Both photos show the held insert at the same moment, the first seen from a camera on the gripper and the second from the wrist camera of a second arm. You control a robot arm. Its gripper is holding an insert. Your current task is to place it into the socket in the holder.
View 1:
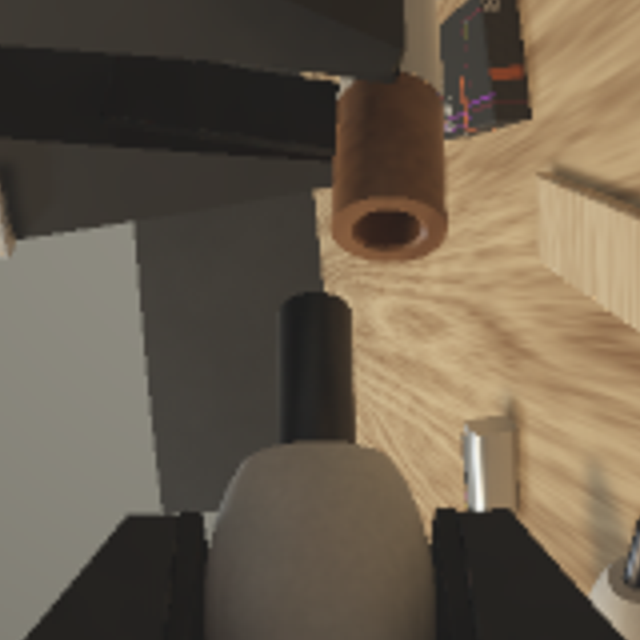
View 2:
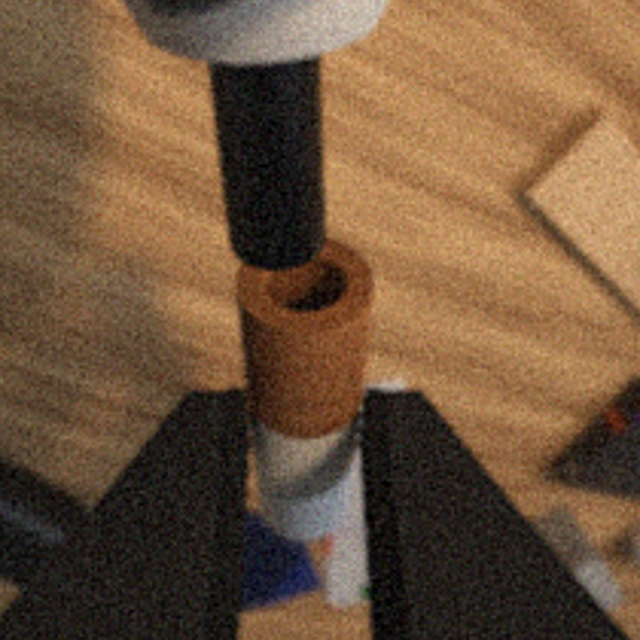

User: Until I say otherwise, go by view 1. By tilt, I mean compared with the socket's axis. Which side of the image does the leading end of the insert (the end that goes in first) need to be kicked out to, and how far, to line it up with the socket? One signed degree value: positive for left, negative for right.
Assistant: -4°
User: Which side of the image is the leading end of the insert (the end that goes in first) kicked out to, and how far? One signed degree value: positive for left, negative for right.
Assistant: 4°
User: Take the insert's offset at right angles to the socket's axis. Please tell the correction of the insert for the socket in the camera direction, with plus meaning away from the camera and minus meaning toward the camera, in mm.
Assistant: +2.9 mm
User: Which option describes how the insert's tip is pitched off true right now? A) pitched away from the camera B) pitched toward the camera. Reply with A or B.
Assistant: A
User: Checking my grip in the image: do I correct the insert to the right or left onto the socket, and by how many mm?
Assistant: Right, 6.5 mm
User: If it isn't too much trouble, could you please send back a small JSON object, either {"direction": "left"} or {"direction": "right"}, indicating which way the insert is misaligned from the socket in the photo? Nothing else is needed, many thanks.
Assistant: {"direction": "left"}
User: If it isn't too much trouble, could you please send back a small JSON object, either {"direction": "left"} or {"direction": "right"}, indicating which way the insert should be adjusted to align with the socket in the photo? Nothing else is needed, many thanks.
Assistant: {"direction": "right"}
